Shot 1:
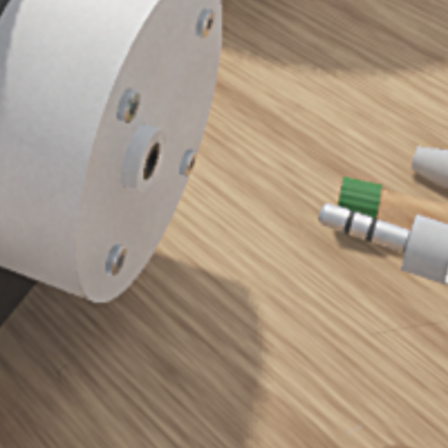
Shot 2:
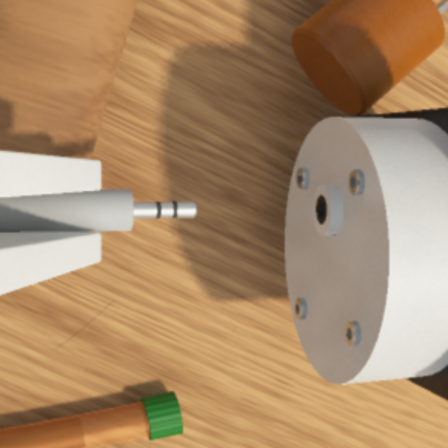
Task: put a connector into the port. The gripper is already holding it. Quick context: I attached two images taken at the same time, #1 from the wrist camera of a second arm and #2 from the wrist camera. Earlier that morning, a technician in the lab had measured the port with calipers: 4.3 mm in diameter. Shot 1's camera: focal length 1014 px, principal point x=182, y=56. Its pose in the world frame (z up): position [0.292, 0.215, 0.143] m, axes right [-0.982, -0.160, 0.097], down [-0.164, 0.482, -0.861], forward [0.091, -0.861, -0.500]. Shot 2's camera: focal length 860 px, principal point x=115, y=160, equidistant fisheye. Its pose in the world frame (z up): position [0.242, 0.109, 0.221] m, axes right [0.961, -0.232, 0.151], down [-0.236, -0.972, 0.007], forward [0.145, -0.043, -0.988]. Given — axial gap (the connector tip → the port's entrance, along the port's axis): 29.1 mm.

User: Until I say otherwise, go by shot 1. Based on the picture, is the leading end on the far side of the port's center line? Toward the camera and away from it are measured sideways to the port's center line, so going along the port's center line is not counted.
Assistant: No
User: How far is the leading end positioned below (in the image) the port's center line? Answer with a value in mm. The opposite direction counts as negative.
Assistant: -1
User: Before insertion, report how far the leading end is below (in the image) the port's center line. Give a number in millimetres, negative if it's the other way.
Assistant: -1
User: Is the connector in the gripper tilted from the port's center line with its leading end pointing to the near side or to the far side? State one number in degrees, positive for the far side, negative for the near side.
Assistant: 0.0
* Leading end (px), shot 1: x=320, y=213
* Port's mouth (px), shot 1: x=151, y=161
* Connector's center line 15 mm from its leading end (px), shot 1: x=415, y=244
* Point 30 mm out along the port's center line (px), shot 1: x=325, y=219
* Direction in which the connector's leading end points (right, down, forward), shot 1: [-0.92, -0.27, 0.29]
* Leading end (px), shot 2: x=195, y=209
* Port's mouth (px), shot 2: x=321, y=209
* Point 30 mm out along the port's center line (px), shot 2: x=190, y=211
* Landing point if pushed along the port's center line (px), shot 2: x=323, y=207
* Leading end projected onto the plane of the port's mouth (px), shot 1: x=150, y=156
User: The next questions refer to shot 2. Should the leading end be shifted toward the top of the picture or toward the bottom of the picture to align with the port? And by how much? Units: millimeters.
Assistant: 0 mm
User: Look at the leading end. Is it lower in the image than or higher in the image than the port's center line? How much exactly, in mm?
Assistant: 0 mm
